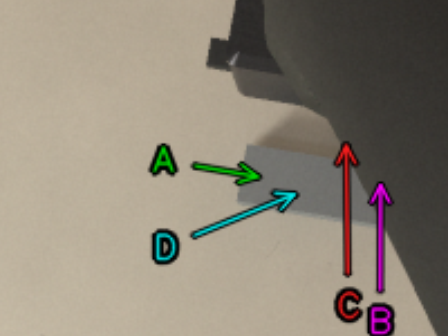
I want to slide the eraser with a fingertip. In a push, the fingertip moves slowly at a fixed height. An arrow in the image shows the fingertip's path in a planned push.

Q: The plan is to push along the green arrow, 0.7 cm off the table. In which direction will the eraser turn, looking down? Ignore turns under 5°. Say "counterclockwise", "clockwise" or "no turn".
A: no turn
